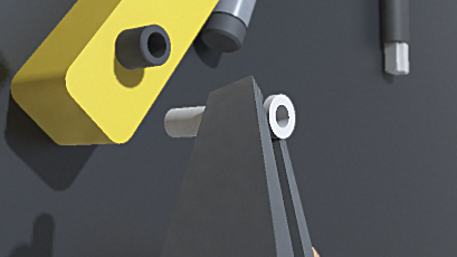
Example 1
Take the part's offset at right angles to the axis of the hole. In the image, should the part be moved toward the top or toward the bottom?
Top

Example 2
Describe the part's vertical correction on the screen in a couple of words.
Move it up

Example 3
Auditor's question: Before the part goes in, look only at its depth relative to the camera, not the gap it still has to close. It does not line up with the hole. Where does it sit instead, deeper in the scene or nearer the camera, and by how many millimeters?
Nearer the camera, 10.4 mm
